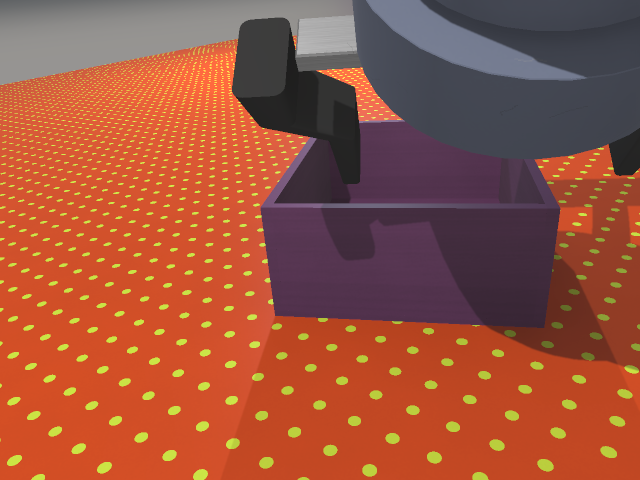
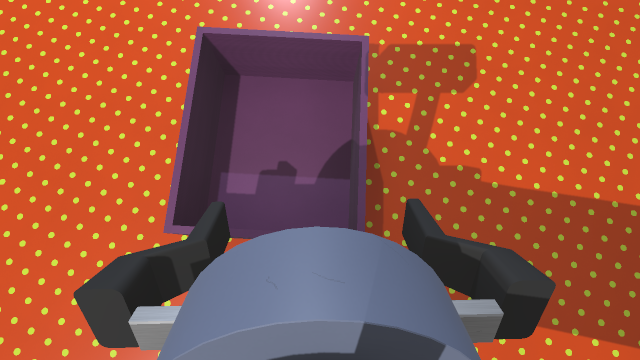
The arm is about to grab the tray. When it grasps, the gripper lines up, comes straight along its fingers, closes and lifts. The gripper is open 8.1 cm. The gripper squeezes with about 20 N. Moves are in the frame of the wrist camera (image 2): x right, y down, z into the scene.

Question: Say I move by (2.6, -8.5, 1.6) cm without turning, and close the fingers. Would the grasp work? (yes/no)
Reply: no

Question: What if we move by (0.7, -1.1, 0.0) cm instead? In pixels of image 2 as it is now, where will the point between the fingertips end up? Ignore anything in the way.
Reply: (331, 195)
